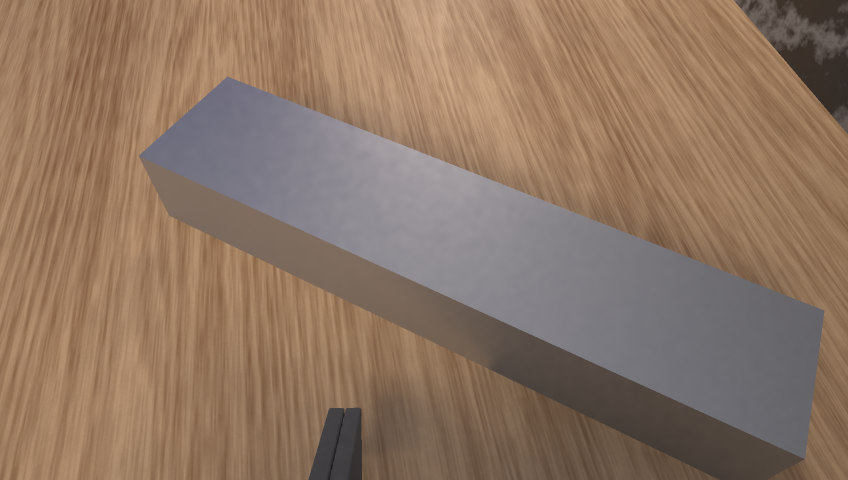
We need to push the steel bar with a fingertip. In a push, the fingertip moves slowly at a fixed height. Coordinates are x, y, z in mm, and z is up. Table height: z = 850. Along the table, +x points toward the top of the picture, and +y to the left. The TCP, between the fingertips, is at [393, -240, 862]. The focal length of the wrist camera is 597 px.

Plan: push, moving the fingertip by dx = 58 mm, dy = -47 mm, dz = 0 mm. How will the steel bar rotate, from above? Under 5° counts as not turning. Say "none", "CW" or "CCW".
CCW
